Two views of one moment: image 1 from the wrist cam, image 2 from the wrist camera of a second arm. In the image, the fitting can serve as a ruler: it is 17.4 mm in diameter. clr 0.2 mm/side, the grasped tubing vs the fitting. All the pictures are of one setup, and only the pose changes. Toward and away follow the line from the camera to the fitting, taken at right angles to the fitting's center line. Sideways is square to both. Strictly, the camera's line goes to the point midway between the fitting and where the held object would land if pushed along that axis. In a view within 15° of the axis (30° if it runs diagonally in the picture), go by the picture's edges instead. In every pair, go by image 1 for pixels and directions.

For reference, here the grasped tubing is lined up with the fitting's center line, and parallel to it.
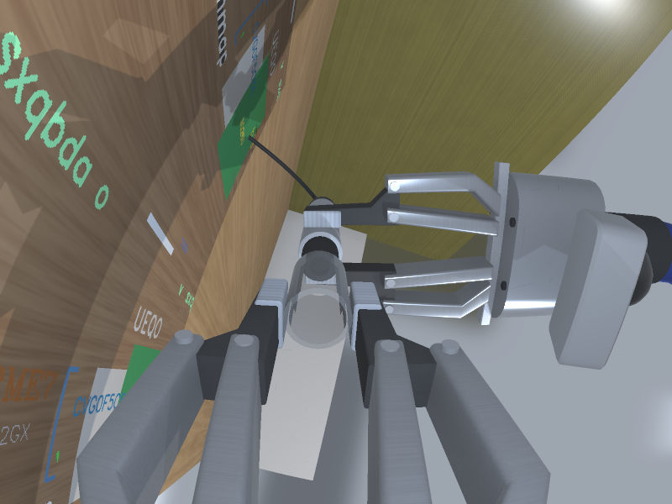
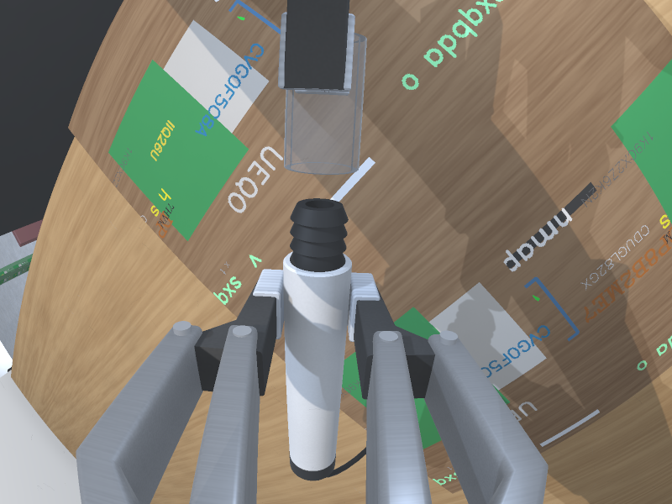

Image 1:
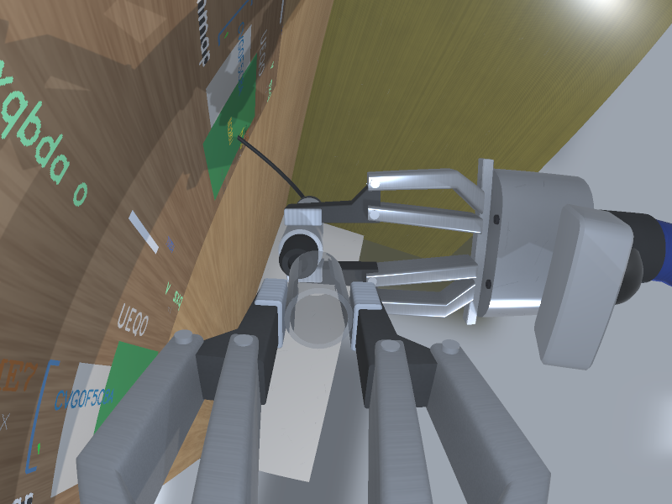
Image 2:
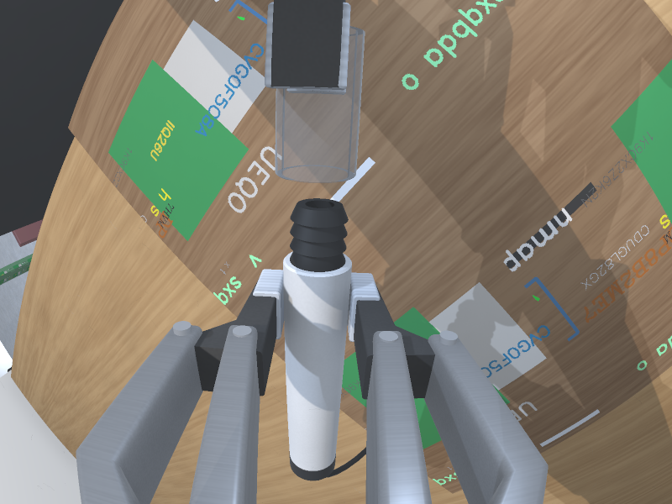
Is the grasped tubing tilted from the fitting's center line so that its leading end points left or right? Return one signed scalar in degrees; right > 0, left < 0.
-2.8
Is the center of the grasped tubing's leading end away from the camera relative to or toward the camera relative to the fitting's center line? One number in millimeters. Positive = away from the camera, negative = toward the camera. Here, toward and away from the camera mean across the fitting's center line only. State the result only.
+0.1

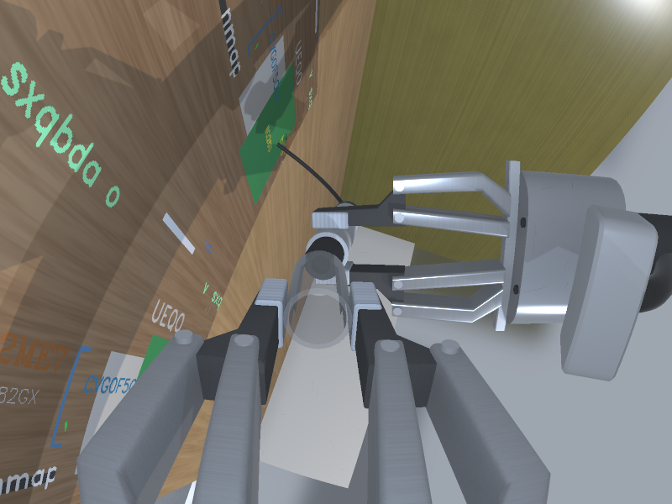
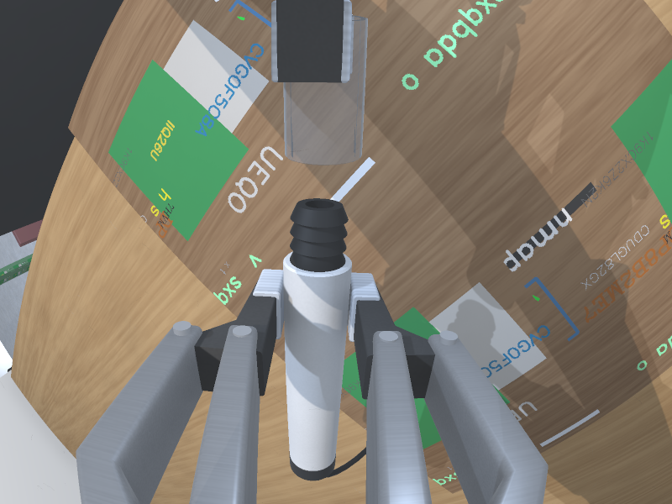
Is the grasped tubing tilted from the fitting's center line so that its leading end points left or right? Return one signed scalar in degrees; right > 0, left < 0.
-8.4
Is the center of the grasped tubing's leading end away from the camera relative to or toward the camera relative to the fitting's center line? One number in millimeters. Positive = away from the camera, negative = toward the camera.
-1.2

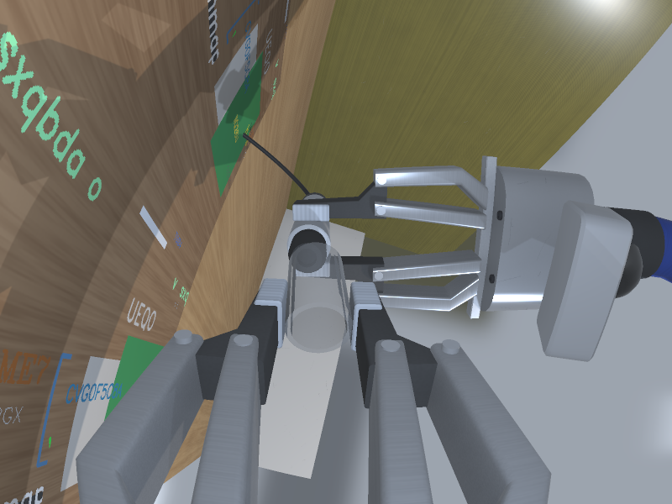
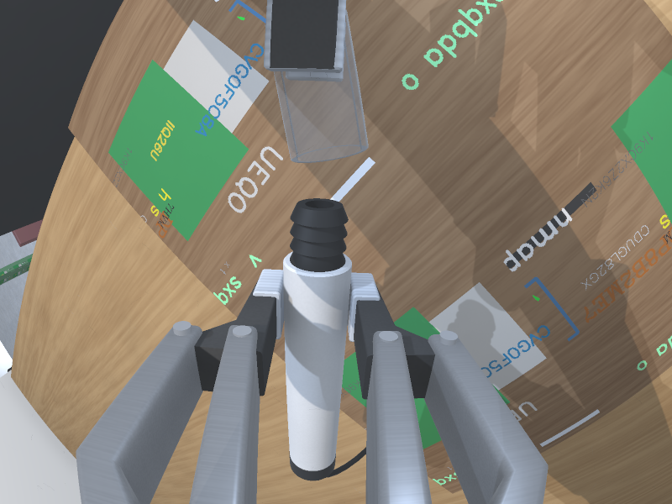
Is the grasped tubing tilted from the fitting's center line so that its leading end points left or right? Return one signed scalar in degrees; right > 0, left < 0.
-4.2
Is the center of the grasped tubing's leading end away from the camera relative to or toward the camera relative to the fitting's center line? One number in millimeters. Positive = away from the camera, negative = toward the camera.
-2.6
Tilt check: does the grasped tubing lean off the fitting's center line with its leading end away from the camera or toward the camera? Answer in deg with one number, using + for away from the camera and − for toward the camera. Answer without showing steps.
-11.8

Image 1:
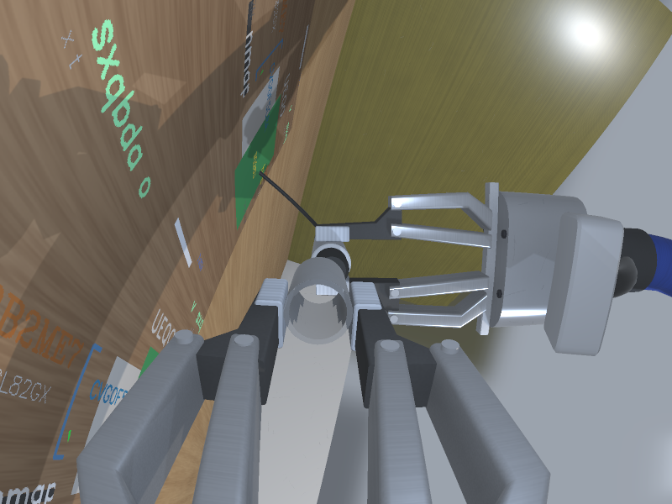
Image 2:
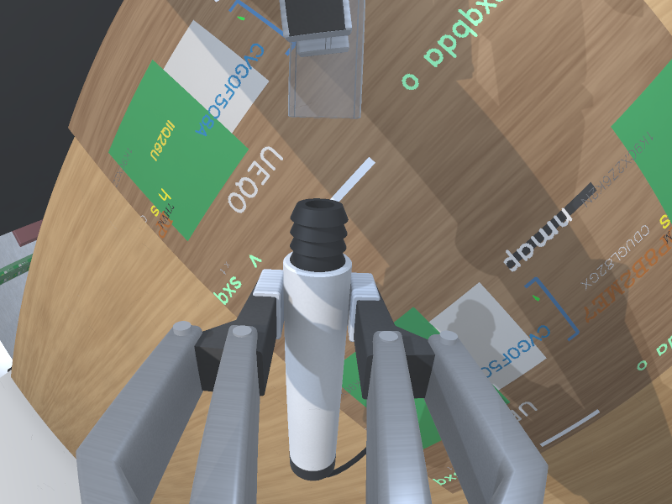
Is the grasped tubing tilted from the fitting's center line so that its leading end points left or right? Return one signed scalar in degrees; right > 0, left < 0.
+0.1
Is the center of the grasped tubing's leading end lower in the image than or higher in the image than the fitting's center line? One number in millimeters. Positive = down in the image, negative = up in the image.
-0.2
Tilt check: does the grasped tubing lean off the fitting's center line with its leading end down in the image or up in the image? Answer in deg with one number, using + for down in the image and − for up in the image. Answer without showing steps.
-1.0
